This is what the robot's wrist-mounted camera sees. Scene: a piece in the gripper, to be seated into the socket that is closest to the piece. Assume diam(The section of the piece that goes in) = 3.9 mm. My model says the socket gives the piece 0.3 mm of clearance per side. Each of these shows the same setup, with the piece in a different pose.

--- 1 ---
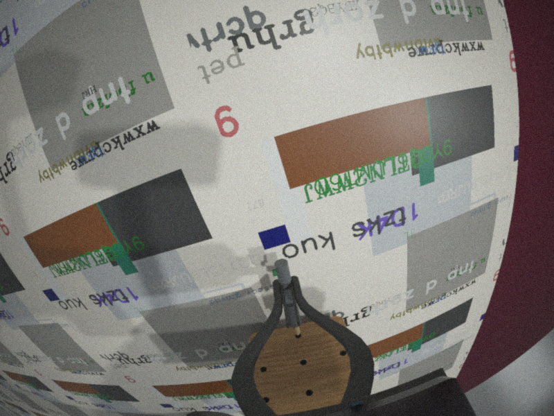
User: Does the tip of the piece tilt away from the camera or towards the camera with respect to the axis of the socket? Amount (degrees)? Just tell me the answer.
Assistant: 0 degrees

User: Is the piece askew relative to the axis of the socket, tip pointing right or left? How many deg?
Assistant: 0 degrees

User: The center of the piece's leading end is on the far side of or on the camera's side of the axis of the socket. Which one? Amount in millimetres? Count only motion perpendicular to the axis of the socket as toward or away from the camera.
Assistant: 0.0 mm

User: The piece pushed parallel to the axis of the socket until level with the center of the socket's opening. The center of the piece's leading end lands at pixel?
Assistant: (298, 335)

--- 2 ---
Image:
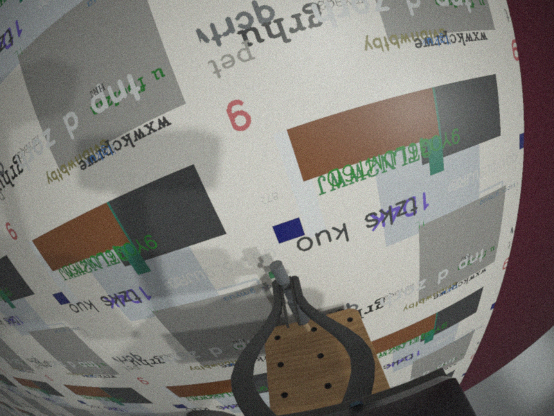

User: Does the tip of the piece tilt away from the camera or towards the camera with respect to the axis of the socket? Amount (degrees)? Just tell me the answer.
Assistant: away, 1 degree

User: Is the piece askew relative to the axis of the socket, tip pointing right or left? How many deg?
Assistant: right, 7 degrees

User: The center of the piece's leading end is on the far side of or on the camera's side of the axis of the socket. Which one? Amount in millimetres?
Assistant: camera's side, 0.5 mm

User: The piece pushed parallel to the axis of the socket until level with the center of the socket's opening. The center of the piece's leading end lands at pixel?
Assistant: (308, 331)

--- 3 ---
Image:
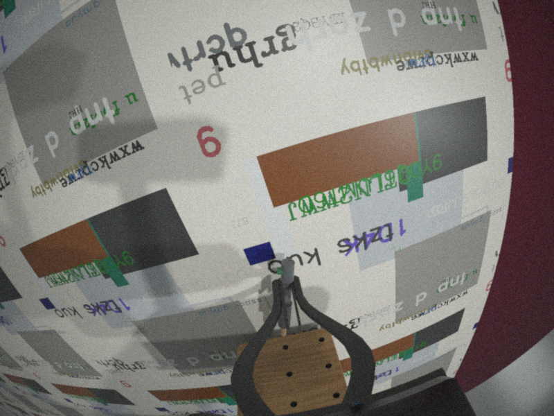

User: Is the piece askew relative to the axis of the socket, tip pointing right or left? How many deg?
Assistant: left, 12 degrees

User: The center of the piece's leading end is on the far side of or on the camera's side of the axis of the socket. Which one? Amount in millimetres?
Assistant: far side, 3.2 mm

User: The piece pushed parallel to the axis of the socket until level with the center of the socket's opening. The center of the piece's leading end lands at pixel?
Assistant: (285, 343)

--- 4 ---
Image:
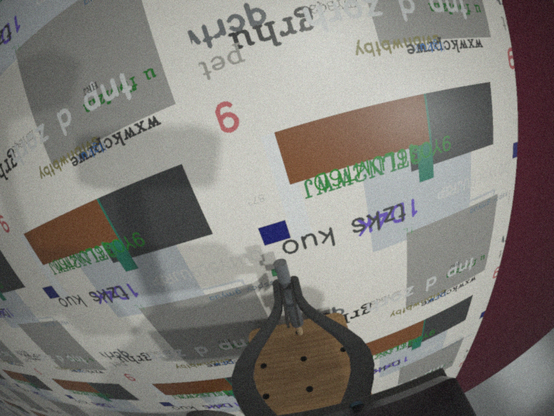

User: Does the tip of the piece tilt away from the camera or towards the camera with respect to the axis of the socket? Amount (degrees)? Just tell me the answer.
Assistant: towards, 1 degree

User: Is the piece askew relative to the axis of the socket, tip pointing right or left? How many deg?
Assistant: right, 2 degrees

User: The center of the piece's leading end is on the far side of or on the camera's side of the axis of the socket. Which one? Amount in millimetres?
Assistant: camera's side, 2.6 mm

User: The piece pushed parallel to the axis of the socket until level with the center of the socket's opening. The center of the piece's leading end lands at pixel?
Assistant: (300, 334)

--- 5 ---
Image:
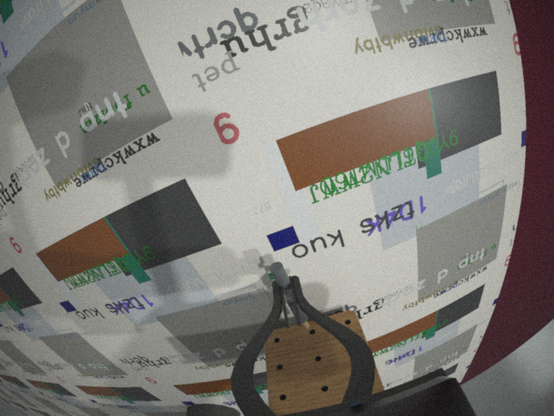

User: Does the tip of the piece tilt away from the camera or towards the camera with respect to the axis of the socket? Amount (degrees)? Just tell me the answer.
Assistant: away, 2 degrees

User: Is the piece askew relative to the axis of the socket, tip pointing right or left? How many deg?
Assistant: right, 5 degrees

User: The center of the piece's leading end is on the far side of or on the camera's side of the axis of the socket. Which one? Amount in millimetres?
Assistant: far side, 1.9 mm

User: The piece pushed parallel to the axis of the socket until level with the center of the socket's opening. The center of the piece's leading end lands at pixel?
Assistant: (308, 331)

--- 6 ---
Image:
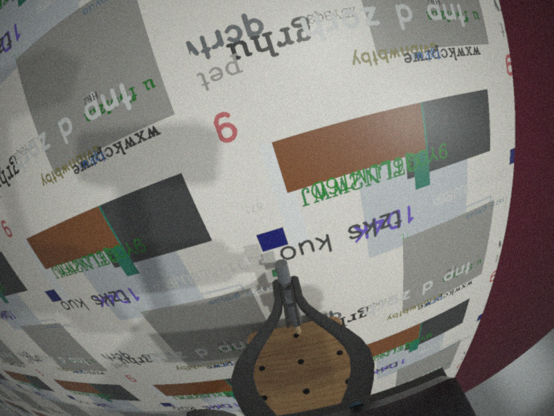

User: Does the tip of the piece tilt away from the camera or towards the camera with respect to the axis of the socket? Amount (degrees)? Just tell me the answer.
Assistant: away, 1 degree

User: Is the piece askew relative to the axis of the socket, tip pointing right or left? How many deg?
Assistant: right, 1 degree

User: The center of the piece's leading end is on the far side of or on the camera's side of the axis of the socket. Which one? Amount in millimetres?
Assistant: camera's side, 2.3 mm

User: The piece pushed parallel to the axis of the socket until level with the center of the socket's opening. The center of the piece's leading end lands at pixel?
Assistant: (299, 337)

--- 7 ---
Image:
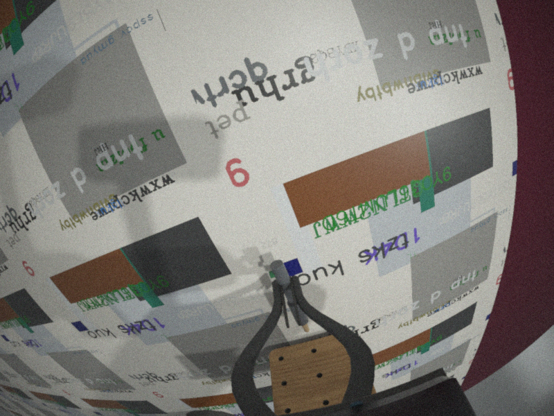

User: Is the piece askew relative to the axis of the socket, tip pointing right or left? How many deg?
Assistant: right, 4 degrees

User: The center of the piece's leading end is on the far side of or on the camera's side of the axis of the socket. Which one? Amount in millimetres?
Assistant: camera's side, 1.1 mm

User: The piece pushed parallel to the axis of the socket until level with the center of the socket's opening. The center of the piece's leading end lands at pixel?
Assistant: (314, 351)
